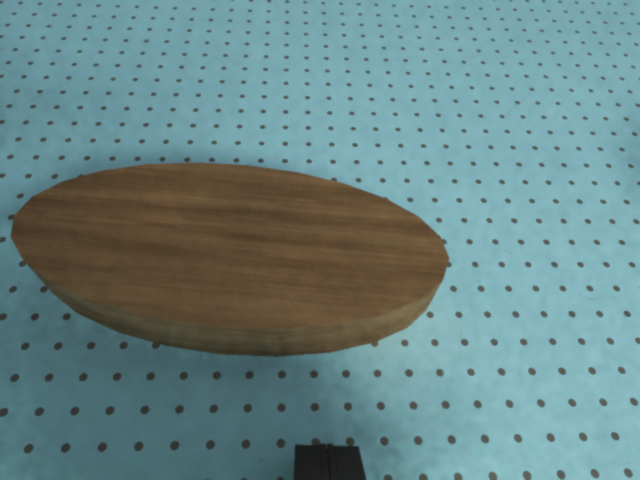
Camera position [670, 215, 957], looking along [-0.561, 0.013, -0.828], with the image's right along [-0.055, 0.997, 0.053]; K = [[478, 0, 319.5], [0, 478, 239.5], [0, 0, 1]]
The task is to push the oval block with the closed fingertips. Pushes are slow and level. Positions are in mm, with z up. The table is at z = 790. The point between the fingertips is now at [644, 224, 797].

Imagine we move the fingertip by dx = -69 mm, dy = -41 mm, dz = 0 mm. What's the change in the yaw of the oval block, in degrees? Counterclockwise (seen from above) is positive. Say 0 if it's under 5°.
0
